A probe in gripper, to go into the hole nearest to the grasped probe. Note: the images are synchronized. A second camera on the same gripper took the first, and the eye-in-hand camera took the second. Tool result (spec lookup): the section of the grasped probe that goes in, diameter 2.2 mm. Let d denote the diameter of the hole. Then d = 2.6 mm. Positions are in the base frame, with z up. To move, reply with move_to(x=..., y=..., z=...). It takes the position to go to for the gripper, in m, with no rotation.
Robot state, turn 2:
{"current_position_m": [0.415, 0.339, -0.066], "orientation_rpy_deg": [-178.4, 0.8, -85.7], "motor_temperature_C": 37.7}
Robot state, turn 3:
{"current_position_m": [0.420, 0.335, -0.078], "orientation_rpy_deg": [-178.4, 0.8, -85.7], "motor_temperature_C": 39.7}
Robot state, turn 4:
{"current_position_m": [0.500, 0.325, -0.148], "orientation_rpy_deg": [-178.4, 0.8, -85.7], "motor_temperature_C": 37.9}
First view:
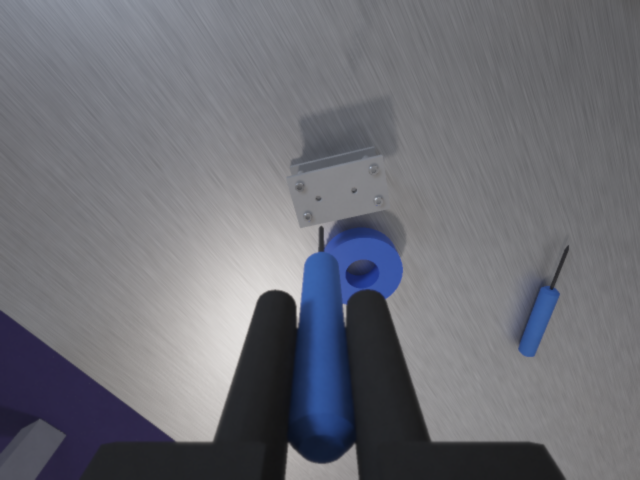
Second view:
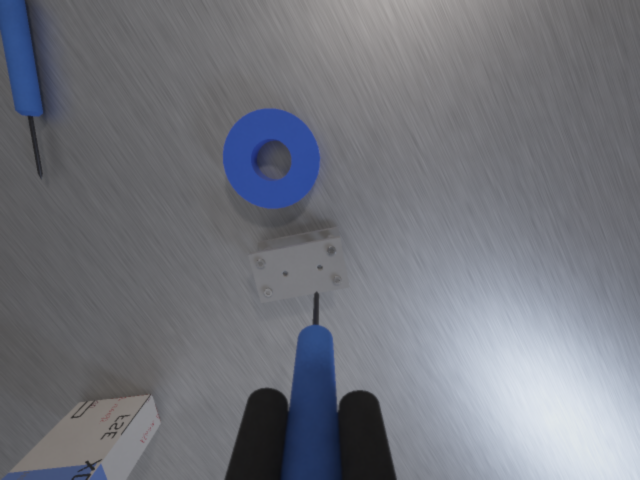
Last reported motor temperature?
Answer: 37.9 C
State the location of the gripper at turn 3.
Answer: [0.420, 0.335, -0.078]
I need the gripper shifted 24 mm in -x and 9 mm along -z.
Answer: move_to(x=0.476, y=0.325, z=-0.157)
